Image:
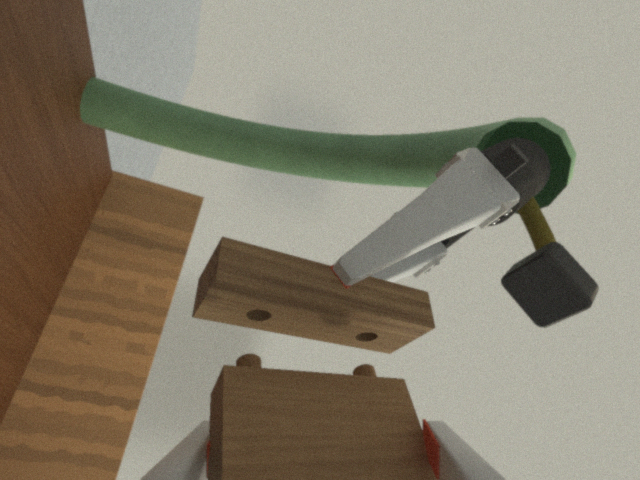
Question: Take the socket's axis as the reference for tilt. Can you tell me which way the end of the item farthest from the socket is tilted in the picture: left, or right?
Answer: Right
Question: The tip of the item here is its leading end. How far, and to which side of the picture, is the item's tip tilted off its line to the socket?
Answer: 8.0° to the left
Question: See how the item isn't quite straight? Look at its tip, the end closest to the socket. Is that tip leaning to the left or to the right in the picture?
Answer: Left
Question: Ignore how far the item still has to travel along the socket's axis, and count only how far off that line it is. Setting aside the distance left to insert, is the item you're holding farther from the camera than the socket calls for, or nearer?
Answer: Farther
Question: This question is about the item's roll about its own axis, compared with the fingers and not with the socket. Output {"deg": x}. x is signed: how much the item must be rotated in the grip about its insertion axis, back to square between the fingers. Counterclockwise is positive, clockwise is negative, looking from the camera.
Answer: {"deg": 23.3}
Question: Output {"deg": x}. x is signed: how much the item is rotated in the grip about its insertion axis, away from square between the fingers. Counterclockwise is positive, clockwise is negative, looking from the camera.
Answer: {"deg": -23.3}
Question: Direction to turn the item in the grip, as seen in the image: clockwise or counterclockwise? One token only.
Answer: counterclockwise
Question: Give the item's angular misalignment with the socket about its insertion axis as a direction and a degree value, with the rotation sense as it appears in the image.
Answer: anticlockwise 3.8 deg
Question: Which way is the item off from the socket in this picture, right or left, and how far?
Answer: Left, 2.7 mm
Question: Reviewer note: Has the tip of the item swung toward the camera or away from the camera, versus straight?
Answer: The tip has swung 12.1° away from the camera.
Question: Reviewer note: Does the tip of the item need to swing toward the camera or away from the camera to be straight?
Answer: The tip needs to swing 12.1° toward the camera.
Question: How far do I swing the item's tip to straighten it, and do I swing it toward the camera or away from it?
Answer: 12.1°, toward the camera
